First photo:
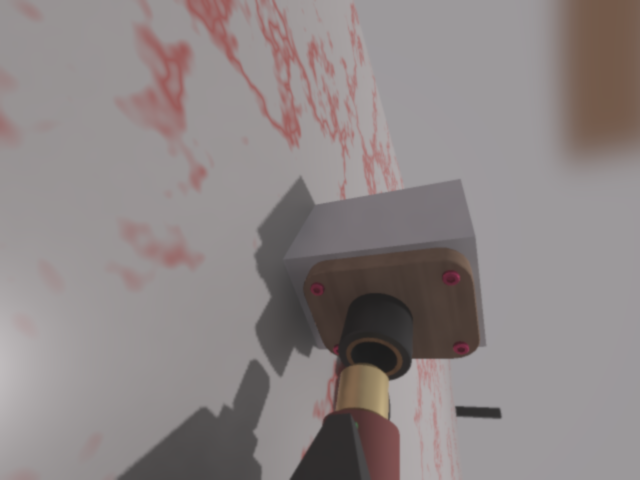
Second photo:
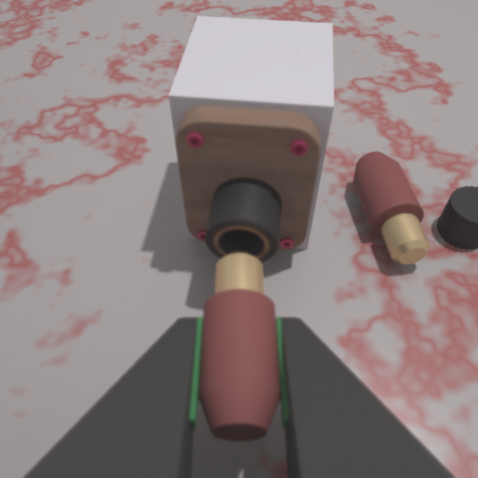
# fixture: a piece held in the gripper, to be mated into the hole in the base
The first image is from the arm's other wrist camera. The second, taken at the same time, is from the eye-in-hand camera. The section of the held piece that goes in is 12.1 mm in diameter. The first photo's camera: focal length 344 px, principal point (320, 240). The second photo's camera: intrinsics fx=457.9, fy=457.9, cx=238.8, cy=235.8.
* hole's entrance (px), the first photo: (373, 357)
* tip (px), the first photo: (364, 372)
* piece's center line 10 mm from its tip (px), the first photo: (361, 411)
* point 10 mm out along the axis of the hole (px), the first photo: (369, 390)
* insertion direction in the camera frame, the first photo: [0.24, -0.51, 0.82]
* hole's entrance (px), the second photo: (241, 244)
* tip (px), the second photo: (239, 262)
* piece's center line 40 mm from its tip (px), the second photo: (239, 420)
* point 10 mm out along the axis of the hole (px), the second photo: (236, 275)
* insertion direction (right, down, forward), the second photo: [0.12, -0.77, 0.62]
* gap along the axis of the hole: 4.7 mm
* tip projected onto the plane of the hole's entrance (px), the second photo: (241, 248)
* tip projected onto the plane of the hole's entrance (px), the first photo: (367, 357)
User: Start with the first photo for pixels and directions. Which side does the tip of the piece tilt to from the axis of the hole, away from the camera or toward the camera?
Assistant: toward
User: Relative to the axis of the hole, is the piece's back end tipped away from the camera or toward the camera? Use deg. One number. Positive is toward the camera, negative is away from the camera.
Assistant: -5.8
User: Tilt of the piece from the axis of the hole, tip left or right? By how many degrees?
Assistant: left, 4.1 degrees
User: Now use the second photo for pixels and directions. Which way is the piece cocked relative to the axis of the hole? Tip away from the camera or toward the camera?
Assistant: away
